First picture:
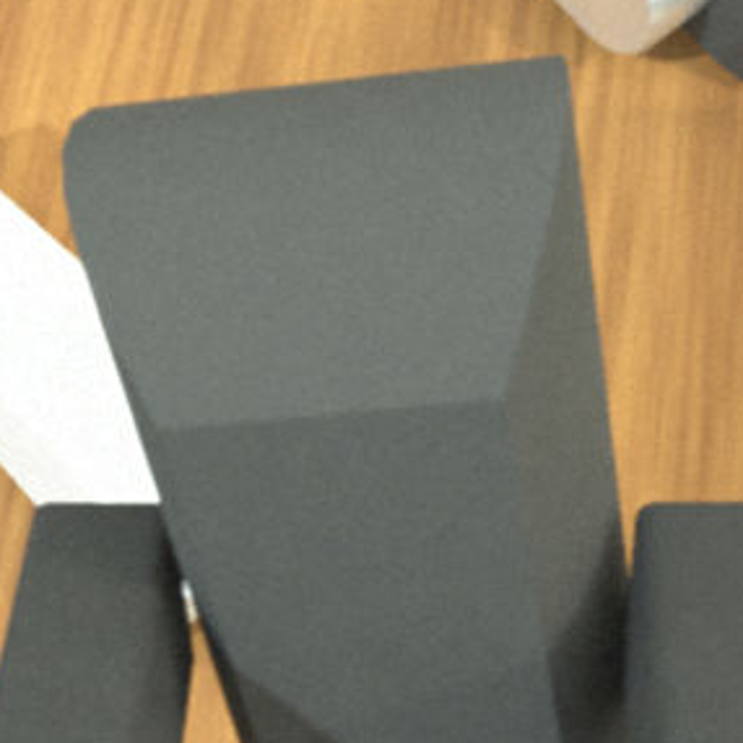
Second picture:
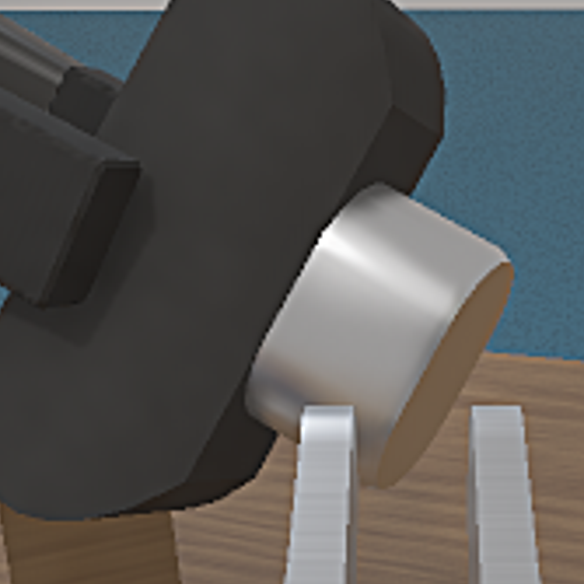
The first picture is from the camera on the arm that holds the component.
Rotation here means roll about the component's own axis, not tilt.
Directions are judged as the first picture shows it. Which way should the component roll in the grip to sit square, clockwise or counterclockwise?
clockwise

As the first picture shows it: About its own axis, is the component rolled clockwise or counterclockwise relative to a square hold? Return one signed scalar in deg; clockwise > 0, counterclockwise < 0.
-8

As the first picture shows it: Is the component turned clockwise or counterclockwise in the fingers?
counterclockwise
